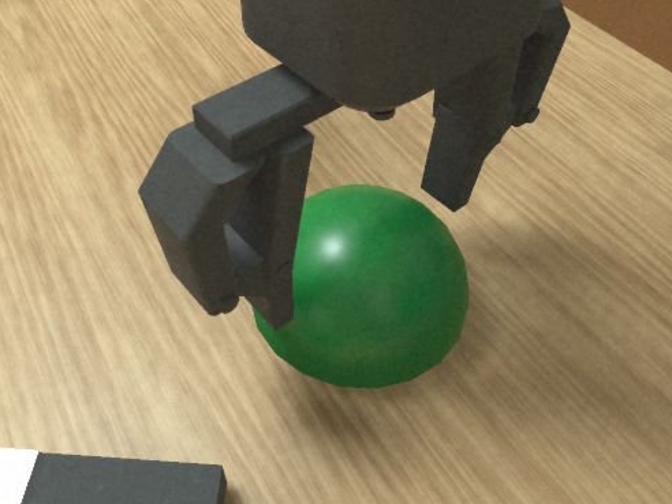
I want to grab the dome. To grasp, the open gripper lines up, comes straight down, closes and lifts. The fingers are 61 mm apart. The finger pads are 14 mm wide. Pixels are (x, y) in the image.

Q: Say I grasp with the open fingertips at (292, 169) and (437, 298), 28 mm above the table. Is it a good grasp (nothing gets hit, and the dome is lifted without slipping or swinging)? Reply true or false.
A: false
